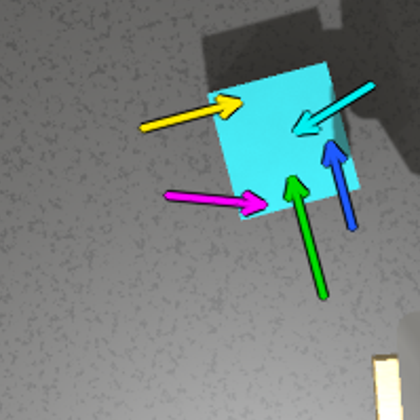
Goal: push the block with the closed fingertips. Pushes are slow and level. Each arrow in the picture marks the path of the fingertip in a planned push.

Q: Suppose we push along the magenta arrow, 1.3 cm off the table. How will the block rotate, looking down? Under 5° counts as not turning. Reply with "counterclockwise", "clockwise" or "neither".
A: counterclockwise
